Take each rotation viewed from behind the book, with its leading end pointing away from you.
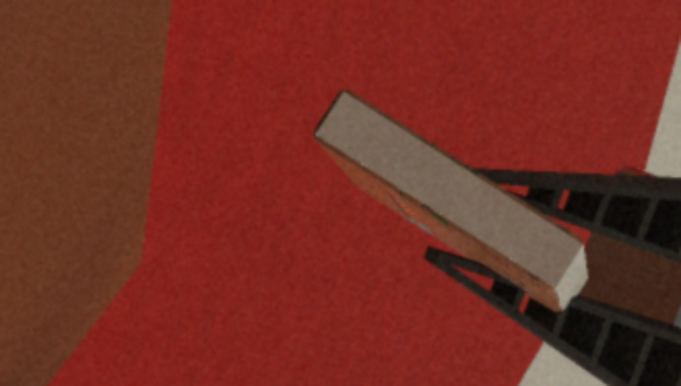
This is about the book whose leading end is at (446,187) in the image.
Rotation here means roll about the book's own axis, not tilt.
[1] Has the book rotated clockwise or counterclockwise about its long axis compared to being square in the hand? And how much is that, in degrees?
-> 11° counterclockwise
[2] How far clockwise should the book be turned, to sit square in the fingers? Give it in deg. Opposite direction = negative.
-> 11
